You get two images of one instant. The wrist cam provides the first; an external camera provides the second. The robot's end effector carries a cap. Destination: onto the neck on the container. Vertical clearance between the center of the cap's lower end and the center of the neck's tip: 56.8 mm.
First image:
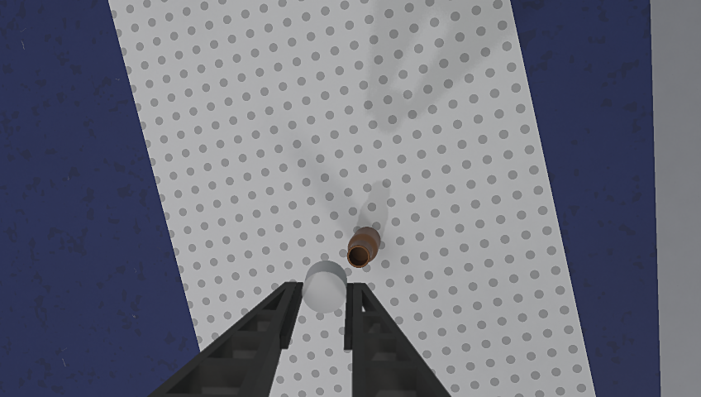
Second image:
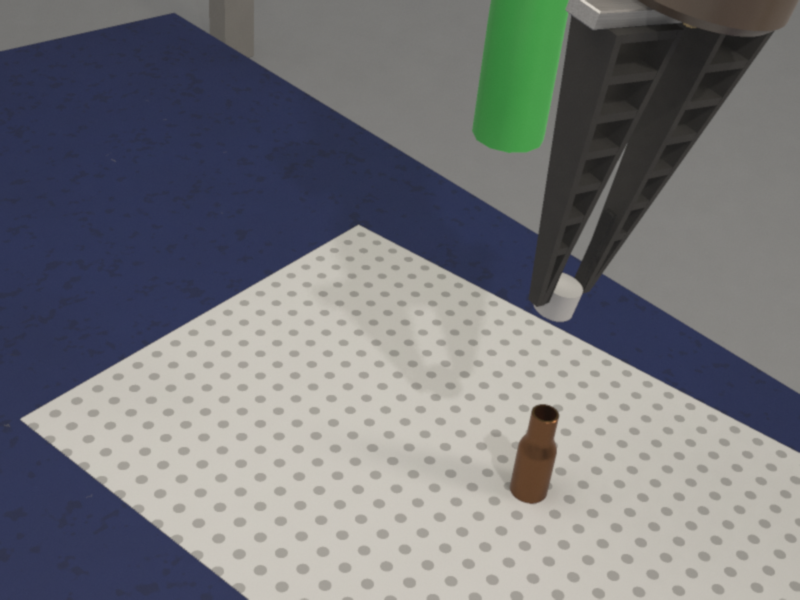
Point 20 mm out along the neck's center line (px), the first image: [353, 265]
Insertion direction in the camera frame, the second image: [-0.08, 0.80, 0.59]
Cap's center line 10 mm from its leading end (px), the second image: [561, 289]
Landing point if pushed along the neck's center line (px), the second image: [530, 414]
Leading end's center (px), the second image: [552, 308]
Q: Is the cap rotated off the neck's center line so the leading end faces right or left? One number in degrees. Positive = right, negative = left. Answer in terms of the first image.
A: -7
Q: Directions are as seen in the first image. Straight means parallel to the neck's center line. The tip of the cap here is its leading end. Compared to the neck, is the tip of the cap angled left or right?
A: Left.
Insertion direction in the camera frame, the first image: [0.13, -0.08, 0.99]
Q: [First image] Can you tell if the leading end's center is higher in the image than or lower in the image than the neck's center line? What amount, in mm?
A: Higher, 3 mm
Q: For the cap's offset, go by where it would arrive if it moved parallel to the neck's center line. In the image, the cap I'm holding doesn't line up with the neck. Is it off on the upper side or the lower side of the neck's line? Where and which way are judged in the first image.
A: upper
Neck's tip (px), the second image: [545, 413]
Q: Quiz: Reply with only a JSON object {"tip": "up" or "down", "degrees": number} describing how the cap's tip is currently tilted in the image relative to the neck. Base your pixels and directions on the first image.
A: {"tip": "up", "degrees": 7}
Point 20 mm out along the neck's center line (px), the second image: [553, 377]
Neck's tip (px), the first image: [358, 256]
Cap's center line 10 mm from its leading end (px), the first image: [324, 290]
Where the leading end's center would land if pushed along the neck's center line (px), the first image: [346, 250]
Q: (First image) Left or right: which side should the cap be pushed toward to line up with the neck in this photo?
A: right
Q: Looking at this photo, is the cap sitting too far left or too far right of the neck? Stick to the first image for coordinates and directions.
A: It's sitting too far left.
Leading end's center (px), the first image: [326, 279]
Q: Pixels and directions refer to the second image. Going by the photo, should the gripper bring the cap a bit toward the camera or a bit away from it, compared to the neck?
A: A bit away from the camera, 3 mm.
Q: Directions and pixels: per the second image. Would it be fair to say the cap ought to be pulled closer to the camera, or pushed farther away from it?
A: pushed
